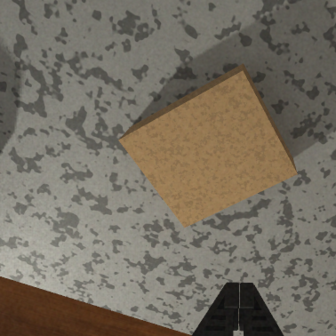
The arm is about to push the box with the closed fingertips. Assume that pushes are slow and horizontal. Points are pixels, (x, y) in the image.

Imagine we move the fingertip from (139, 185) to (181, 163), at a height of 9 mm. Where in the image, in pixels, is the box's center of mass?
(212, 149)

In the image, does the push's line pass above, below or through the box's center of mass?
Through it

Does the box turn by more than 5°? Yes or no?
No
